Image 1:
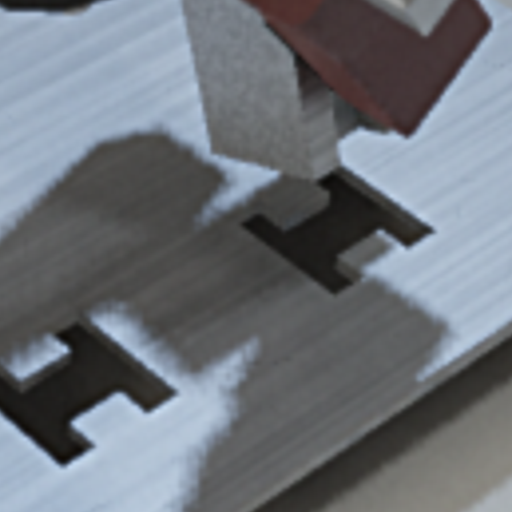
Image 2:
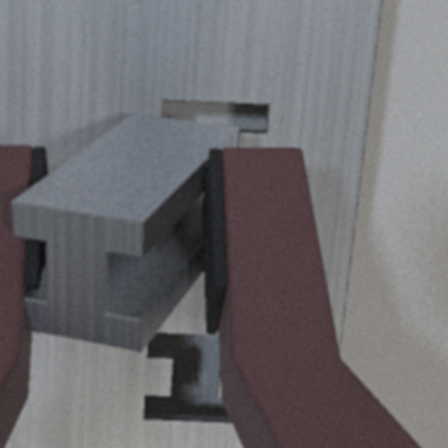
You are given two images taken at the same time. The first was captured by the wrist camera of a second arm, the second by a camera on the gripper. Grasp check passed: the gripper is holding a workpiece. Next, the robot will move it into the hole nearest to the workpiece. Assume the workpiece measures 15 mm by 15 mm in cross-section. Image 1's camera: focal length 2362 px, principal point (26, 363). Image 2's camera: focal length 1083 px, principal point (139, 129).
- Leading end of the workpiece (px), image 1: (311, 138)
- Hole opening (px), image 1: (333, 224)
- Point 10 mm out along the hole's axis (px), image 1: (343, 152)
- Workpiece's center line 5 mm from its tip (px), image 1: (304, 95)
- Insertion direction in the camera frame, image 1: [-0.01, 0.70, 0.72]
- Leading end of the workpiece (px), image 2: (183, 172)
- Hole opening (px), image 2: (212, 152)
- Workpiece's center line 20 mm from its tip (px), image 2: (131, 223)
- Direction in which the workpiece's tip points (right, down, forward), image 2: [0.35, -0.27, 0.90]
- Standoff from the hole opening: 8.9 mm
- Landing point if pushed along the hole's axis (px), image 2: (181, 151)
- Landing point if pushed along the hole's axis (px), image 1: (303, 202)

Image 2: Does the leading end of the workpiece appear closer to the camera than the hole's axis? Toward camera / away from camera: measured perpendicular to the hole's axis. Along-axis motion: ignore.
Yes

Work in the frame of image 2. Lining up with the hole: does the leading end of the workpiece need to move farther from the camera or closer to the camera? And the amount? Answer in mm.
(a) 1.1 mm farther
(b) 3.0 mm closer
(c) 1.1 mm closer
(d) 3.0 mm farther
a

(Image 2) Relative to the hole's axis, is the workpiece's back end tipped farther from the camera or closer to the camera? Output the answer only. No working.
Closer

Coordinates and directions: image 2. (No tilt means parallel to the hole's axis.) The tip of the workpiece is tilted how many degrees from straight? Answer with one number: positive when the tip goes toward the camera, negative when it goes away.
-5°

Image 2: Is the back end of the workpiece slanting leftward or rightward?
It slants leftward.

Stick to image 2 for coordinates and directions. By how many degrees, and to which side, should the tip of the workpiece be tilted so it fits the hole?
20° to the left

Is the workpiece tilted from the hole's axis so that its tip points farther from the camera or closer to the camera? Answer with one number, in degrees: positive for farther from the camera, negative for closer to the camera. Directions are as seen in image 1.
-14

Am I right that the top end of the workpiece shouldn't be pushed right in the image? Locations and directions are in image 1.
No

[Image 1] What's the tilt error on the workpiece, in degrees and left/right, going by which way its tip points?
16° right
